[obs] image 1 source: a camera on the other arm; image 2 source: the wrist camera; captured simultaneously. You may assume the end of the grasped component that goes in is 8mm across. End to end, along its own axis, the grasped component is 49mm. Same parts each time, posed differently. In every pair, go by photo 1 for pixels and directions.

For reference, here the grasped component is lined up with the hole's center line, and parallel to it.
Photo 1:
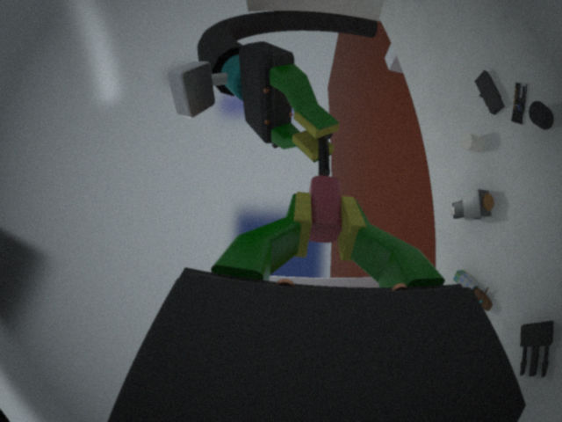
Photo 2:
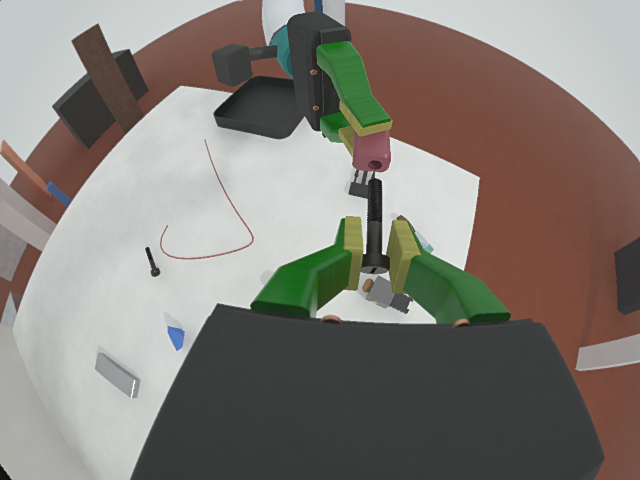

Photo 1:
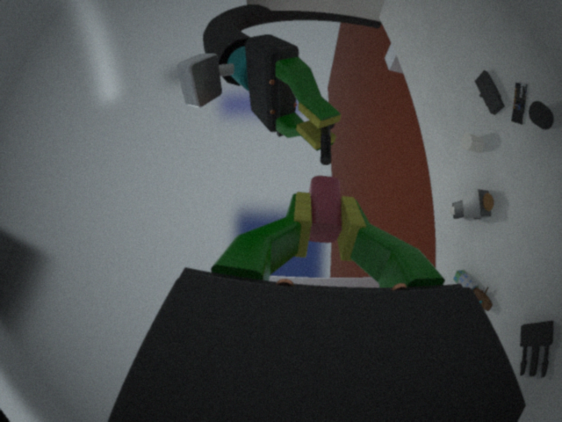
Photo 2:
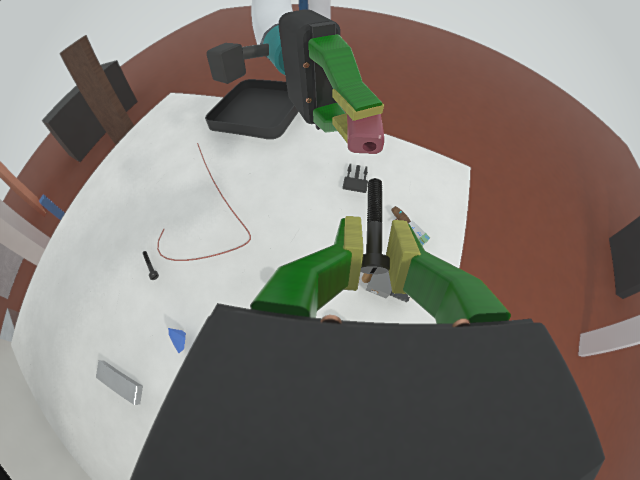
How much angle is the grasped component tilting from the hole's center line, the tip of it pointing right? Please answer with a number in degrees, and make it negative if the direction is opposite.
-2
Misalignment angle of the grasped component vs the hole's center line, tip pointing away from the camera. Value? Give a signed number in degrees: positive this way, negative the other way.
3
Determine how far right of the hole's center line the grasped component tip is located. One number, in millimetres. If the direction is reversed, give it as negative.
1.3
